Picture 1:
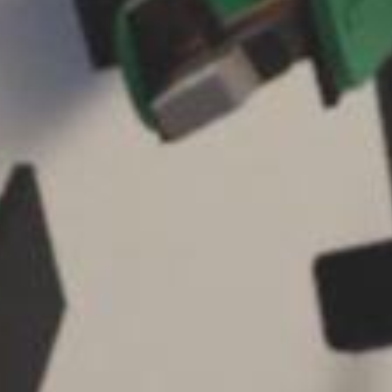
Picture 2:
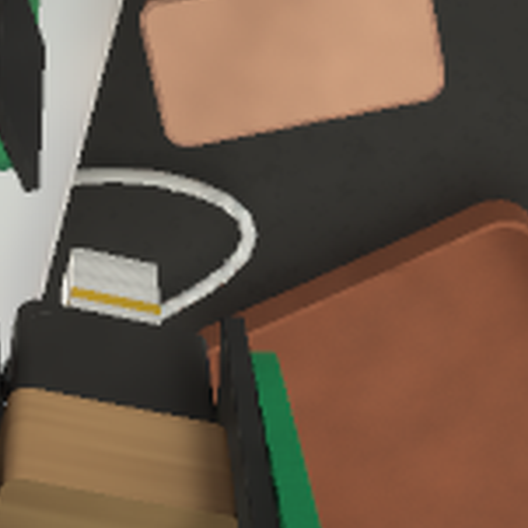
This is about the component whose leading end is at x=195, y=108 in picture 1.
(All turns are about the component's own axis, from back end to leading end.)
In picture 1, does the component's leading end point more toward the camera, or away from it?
toward
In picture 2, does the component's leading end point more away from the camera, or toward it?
away
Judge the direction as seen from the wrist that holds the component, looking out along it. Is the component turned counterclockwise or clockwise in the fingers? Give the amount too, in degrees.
clockwise, 15.3°
